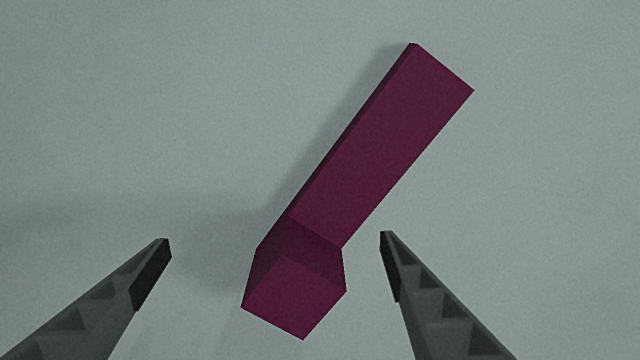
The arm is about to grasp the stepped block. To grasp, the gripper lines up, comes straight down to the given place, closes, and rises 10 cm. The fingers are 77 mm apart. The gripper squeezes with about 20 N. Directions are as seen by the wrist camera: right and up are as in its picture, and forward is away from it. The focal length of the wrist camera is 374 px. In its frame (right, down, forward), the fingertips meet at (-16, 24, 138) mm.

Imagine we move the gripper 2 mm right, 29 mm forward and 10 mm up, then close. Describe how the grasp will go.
The fingers miss it, and close on air.

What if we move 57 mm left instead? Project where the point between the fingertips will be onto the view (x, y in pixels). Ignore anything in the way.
(121, 244)

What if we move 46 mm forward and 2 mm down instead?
(286, 231)

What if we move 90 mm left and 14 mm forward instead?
(56, 238)
